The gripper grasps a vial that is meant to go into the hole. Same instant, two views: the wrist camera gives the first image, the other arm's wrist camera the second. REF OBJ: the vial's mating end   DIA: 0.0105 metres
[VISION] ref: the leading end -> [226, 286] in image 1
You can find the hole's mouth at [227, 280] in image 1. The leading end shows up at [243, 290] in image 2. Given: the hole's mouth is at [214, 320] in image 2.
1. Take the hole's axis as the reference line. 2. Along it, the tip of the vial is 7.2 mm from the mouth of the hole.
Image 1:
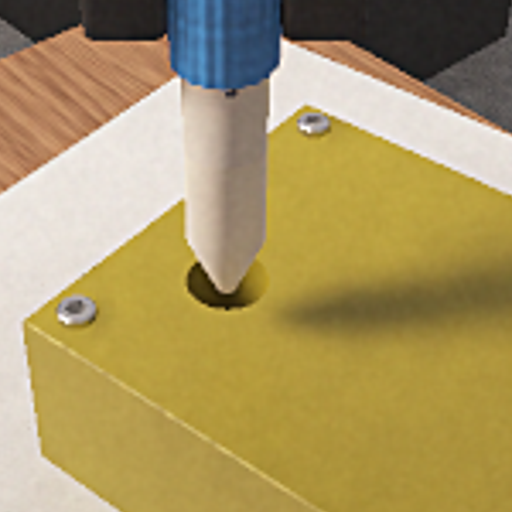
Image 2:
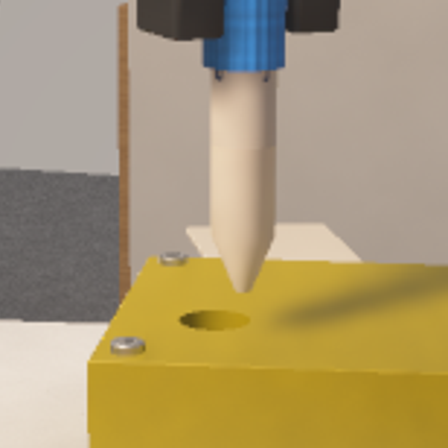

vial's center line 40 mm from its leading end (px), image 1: [224, 35]
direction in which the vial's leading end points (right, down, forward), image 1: [0.01, 0.78, 0.63]
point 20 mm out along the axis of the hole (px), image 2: [215, 204]
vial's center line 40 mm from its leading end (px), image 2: [244, 45]
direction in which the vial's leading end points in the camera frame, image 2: [-0.01, 0.97, 0.25]
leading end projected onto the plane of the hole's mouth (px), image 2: [242, 332]
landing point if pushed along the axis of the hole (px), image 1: [226, 323]
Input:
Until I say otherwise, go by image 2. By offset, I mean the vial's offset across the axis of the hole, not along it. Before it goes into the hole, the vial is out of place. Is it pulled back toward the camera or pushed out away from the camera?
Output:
Pulled back
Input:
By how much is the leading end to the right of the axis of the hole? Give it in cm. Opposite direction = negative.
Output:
+0.47
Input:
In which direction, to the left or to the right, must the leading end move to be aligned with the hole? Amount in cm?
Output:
left, 0.47 cm
